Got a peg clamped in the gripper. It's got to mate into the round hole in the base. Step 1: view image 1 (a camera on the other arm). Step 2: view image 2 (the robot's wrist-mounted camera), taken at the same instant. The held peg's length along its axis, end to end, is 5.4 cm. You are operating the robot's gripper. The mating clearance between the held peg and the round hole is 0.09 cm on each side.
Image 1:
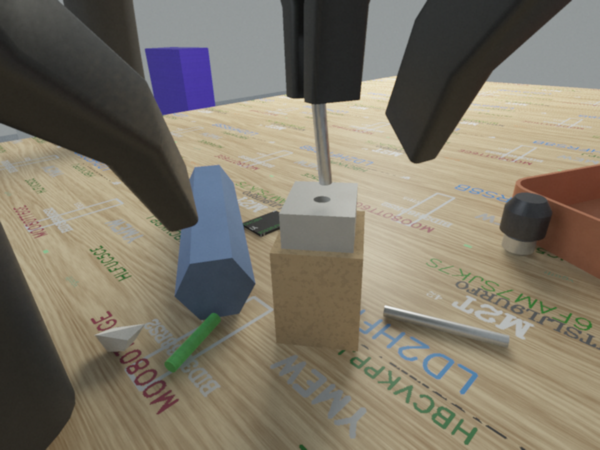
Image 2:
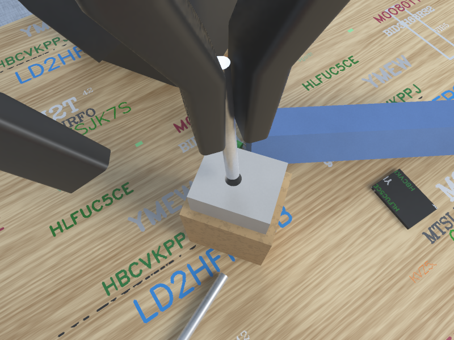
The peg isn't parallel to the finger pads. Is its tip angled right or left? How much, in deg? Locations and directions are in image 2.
3° right
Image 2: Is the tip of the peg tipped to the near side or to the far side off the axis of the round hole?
near side
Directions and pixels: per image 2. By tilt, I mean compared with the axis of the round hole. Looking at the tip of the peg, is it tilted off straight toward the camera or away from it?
Toward
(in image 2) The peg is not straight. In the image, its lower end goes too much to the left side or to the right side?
right
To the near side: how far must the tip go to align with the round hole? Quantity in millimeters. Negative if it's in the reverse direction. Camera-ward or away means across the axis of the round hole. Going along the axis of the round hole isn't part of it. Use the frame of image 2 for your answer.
-1
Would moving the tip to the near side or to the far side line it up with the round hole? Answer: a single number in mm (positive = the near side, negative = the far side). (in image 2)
-1
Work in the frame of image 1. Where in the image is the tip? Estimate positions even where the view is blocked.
(325, 182)
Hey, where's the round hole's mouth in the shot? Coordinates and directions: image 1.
(321, 199)
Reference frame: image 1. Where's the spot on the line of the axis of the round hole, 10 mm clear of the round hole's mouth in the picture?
(321, 176)
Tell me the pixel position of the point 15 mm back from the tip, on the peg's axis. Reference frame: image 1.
(322, 147)
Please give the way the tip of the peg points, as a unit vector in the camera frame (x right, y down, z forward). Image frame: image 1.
[0.12, 0.83, 0.54]
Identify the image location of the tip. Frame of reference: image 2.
(232, 173)
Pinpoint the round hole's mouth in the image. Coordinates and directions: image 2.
(233, 178)
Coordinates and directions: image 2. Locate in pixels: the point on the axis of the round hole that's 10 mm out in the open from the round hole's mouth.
(233, 167)
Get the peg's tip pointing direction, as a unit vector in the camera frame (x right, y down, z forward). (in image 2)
[0.07, 0.53, 0.85]
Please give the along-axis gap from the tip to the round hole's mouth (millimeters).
7
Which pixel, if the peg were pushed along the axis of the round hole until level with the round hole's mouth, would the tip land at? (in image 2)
(232, 181)
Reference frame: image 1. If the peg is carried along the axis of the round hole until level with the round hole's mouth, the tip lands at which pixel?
(325, 199)
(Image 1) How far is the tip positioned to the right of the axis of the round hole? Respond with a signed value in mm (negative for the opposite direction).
2
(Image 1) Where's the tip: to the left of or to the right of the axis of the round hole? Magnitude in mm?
2 mm right
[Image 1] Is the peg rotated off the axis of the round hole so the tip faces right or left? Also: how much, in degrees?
5° right
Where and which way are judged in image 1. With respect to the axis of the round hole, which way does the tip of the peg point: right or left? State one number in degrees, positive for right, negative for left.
5
